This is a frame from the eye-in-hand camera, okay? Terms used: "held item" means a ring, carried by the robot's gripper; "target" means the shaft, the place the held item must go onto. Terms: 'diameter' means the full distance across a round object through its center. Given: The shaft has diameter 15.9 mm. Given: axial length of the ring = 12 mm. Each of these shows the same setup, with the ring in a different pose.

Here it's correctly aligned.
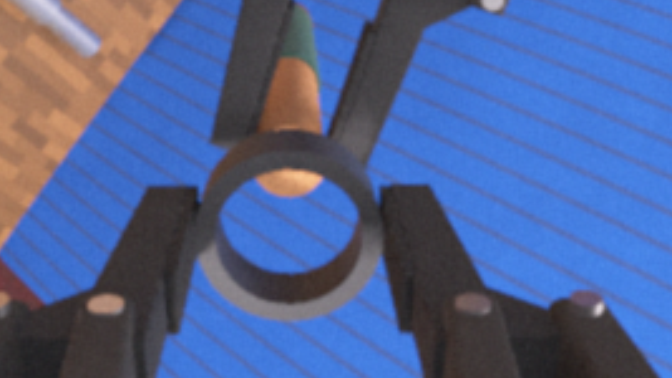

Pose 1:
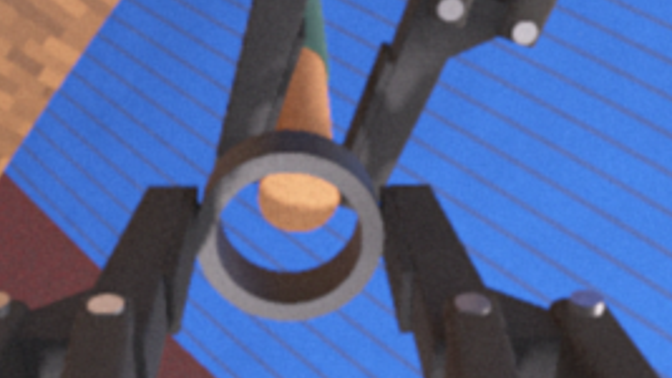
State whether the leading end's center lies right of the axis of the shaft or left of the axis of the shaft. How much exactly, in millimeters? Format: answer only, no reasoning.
Left, 1.8 mm
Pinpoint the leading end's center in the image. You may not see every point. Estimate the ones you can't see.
[288, 211]

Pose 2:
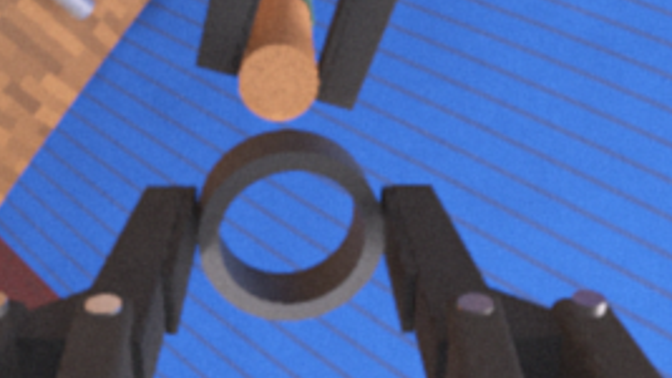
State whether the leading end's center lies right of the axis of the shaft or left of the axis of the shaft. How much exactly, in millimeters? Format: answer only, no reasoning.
Right, 1.8 mm
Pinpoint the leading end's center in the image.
[285, 211]

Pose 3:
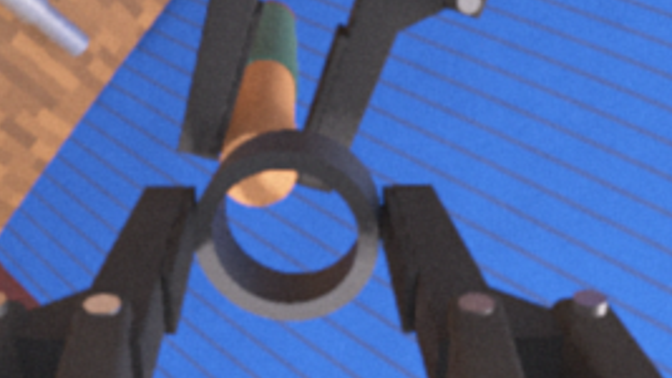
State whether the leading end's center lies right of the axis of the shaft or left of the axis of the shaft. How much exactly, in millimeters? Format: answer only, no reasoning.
Right, 7.2 mm
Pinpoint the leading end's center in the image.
[293, 211]

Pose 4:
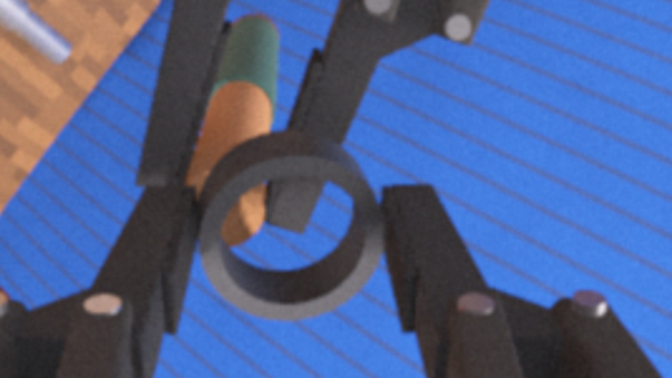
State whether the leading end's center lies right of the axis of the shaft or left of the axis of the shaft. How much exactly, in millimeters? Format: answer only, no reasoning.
Right, 11.7 mm
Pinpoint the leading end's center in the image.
[284, 210]

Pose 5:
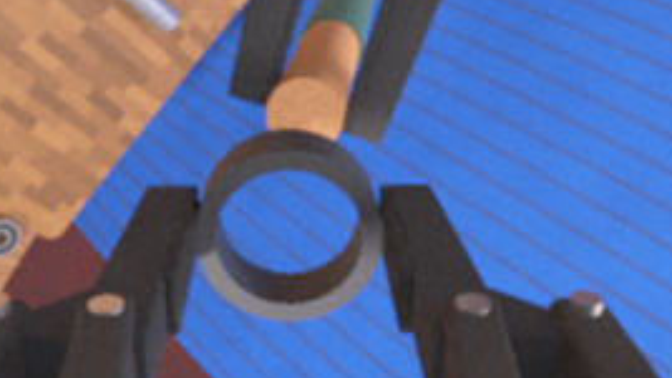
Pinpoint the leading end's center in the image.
[289, 211]

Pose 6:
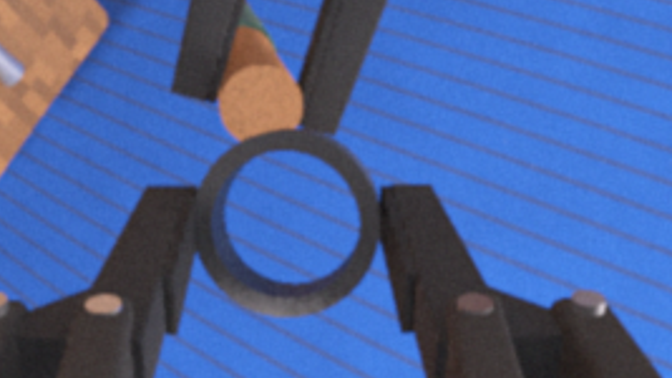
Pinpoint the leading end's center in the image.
[292, 215]

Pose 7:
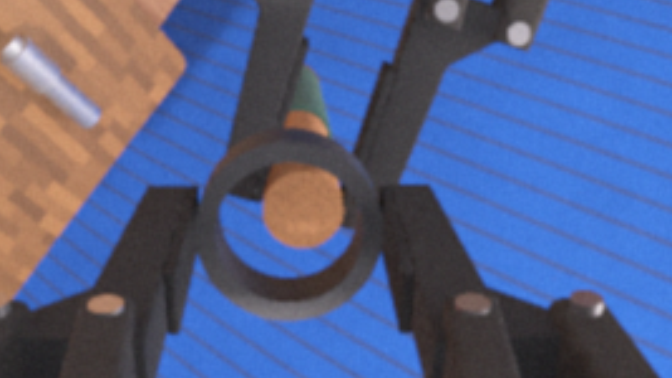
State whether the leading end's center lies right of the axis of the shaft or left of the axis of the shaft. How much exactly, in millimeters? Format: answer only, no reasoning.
Left, 2.7 mm
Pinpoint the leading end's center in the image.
[288, 213]
